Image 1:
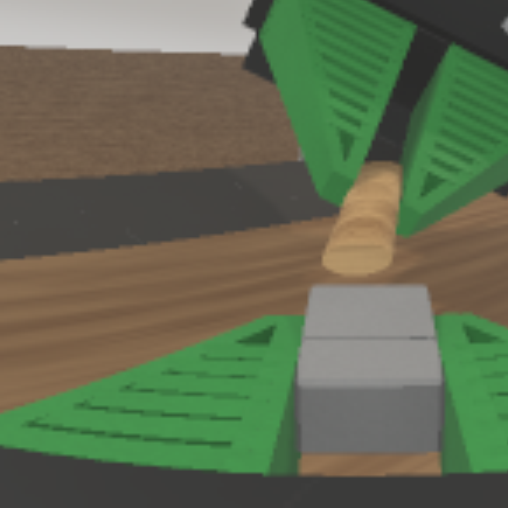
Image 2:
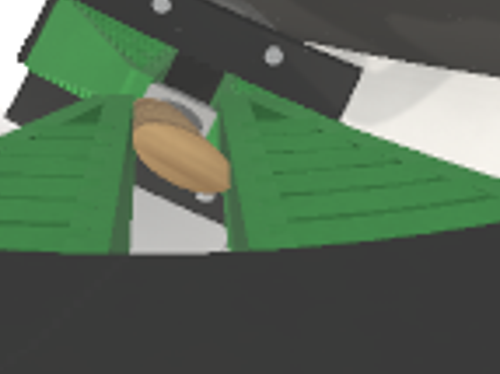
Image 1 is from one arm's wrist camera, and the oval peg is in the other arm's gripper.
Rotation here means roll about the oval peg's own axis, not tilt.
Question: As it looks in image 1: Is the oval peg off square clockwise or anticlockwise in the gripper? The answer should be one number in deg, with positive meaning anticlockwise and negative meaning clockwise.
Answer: 32
